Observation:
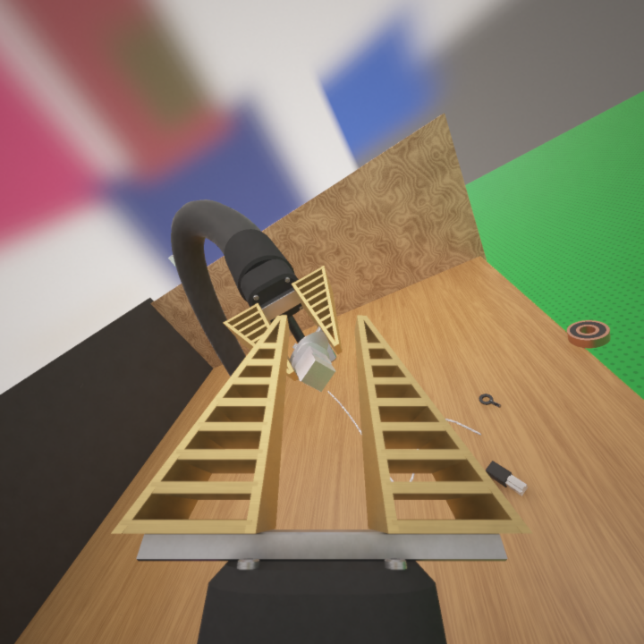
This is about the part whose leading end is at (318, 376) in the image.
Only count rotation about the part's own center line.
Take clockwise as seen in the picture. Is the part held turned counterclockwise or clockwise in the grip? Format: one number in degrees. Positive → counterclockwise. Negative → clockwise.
27.2
